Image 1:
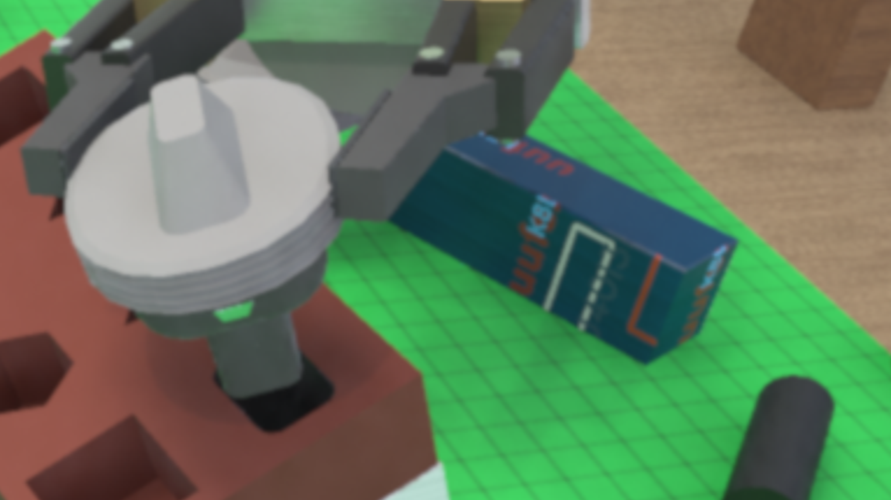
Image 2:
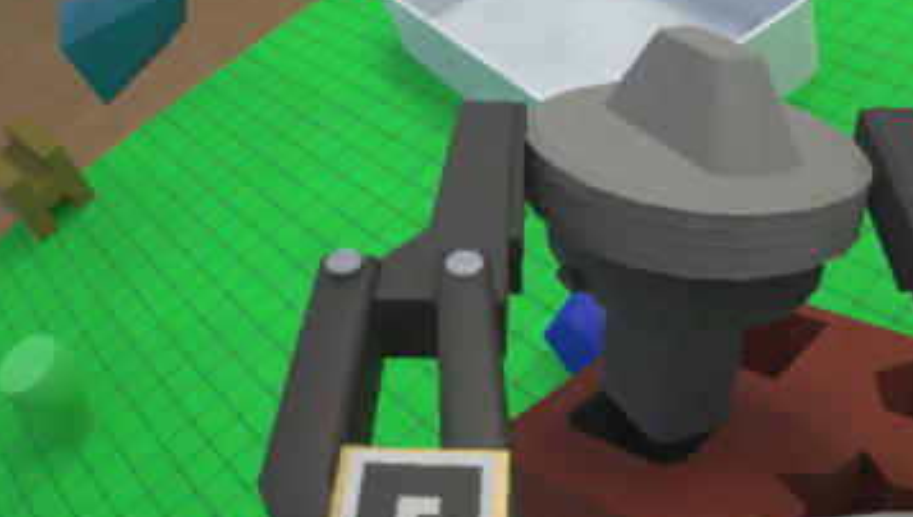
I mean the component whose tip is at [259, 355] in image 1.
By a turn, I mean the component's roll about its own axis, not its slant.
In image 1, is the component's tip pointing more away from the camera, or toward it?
away

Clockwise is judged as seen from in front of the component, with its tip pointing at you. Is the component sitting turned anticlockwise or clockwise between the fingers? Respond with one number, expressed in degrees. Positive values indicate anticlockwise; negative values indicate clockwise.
-27

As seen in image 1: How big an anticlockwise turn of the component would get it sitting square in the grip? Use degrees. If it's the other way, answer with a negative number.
-27
